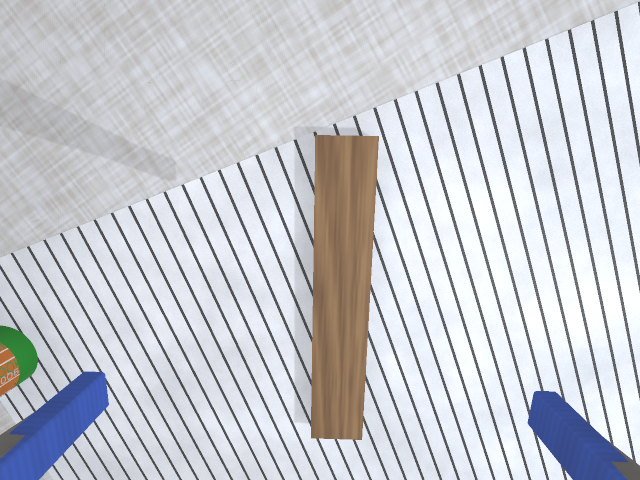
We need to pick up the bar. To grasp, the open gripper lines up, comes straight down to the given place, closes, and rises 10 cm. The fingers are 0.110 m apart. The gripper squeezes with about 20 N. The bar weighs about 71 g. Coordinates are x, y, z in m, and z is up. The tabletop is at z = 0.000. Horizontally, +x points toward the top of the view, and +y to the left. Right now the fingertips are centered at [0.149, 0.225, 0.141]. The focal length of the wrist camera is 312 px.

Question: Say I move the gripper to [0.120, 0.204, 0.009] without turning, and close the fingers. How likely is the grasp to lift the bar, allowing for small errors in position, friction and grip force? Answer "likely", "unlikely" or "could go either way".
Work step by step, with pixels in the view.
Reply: Open fingertips: [274, 297] and [432, 304]
Their height above the table: 0.009 m
Way in: clear.
The fingers overlap it by 0.005 m from their tips.
Width at the pads: 0.038 m
Once gripped, the pads press on it head-on.
Weight: about 71 g
Center of mass: [340, 299], 0.001 m horizontally from the middle of where it's gripped
The pads can hold that.
Answer: likely
